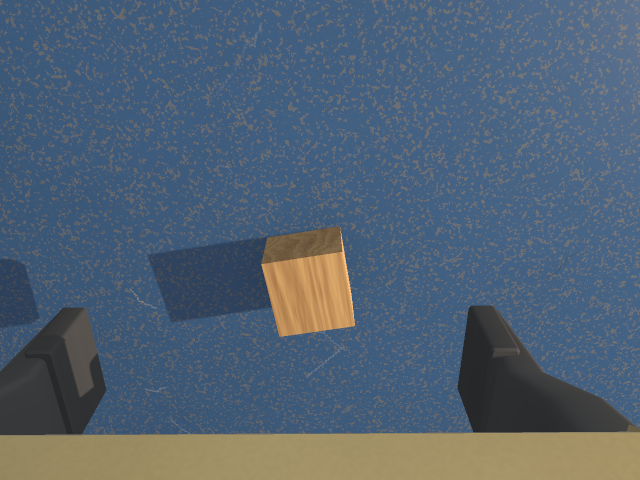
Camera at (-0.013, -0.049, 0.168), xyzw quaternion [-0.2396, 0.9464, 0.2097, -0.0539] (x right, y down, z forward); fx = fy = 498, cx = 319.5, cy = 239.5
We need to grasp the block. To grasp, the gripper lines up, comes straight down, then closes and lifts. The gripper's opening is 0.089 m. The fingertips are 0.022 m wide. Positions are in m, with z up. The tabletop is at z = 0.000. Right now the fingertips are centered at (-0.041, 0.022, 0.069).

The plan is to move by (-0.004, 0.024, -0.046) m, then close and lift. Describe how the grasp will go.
The fingers miss it, and close on air.

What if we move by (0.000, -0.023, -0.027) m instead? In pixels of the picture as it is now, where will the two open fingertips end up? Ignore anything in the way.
(163, 229) and (484, 228)

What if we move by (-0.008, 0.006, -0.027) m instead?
(152, 318) and (448, 316)

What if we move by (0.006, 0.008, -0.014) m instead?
(88, 330) and (413, 328)
